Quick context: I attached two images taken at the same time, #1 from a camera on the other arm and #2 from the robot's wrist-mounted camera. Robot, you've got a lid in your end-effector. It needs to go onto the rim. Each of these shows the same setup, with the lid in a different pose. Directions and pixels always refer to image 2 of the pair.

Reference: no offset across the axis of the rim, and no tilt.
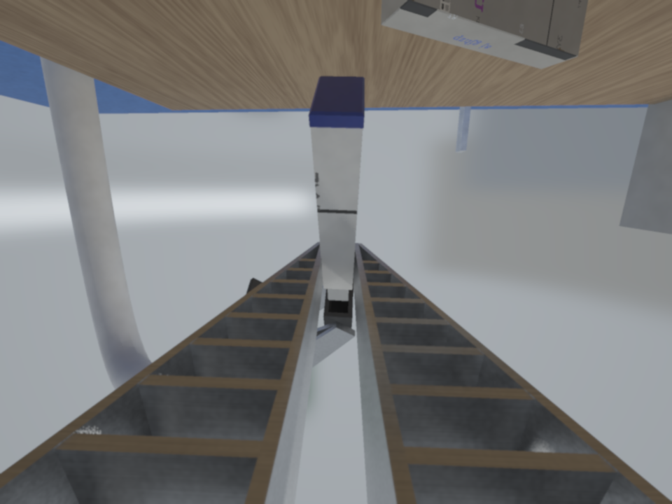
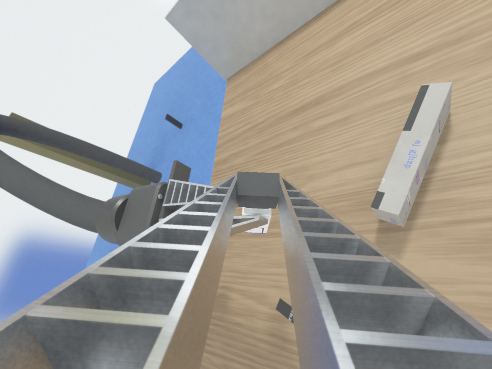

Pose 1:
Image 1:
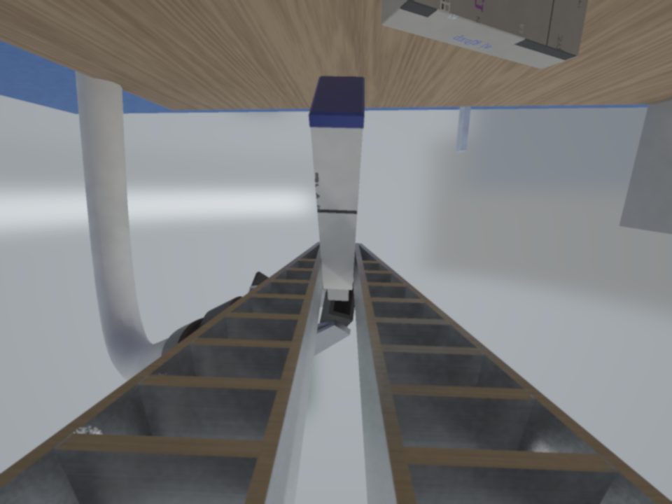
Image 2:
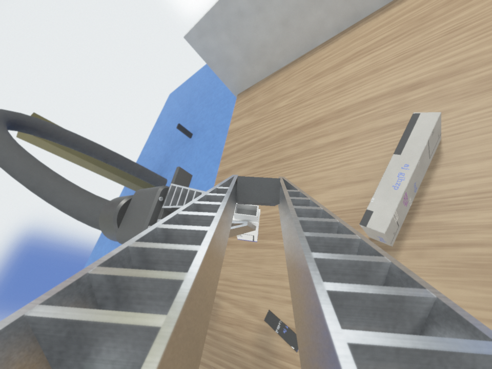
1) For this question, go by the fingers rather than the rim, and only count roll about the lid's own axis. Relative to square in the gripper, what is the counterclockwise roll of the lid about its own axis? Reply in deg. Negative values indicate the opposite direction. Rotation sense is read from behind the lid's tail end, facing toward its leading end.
0
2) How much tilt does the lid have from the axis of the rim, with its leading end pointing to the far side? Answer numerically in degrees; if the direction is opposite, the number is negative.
+18
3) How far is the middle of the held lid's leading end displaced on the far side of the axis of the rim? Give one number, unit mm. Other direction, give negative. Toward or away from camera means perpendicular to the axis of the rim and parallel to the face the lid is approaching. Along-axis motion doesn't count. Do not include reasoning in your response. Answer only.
+1
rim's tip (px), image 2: (246, 209)
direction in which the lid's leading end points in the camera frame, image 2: [0.01, 0.16, 0.99]

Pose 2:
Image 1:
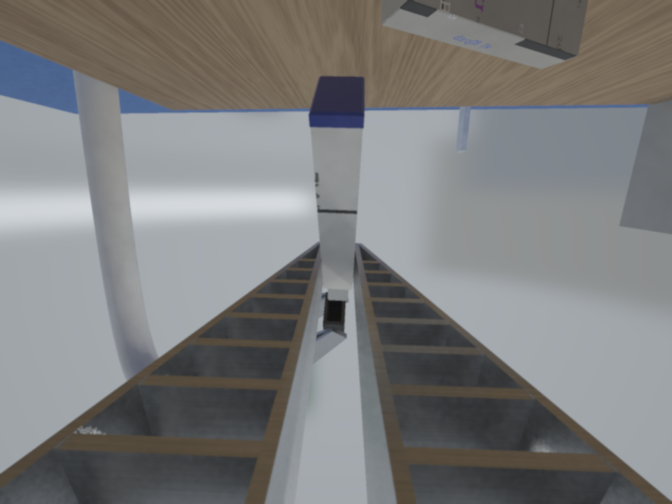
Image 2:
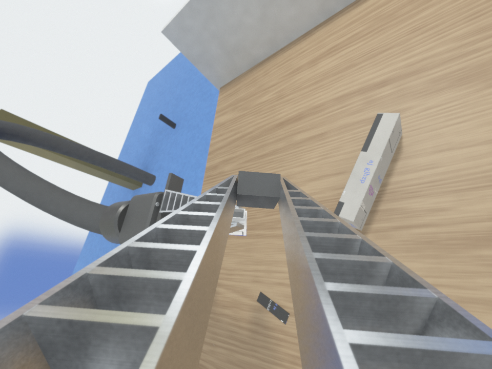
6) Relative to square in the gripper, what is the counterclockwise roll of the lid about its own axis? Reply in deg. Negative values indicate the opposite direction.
0
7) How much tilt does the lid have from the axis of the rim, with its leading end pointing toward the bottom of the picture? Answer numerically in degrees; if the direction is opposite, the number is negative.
0
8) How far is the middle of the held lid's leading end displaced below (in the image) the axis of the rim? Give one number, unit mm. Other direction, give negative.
+5
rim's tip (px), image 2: (234, 213)
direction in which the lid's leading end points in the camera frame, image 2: [-0.05, 0.40, 0.92]

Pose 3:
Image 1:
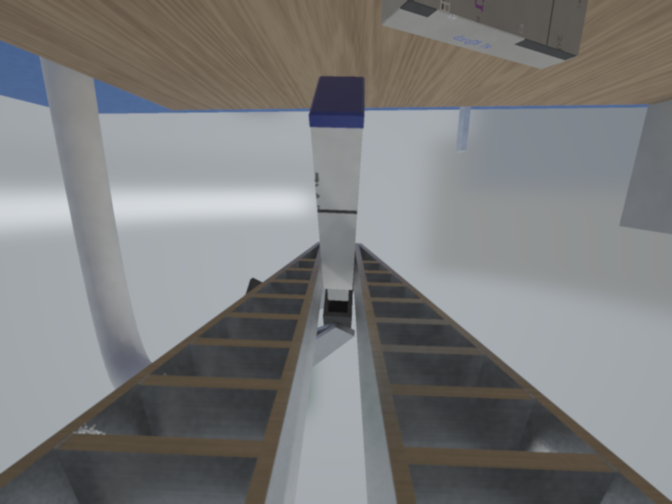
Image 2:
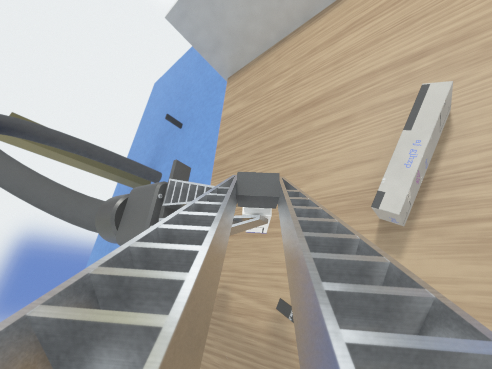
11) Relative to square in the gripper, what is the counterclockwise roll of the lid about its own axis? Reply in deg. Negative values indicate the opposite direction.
0
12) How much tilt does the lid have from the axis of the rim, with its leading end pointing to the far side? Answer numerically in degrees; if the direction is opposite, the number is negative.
0
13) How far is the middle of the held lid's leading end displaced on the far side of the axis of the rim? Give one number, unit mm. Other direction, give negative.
0
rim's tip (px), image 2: (257, 202)
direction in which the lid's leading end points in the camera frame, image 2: [0.04, 0.39, 0.92]

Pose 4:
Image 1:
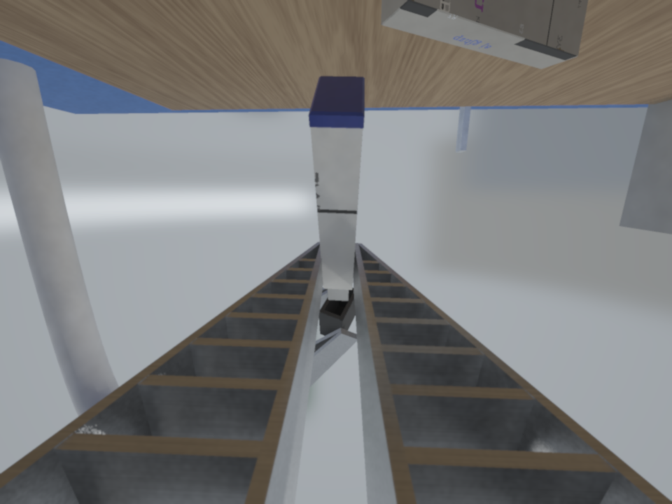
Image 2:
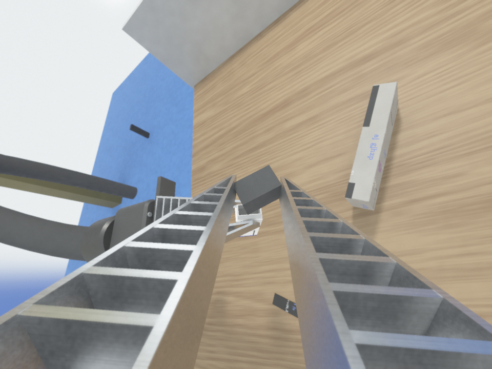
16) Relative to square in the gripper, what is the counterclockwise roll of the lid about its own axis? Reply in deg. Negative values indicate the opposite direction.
+30
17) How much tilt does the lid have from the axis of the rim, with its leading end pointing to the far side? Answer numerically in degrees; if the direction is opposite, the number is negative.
+2
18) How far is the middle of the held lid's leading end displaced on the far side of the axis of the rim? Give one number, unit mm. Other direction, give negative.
+1
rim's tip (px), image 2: (249, 209)
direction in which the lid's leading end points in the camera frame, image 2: [0.13, 0.38, 0.92]
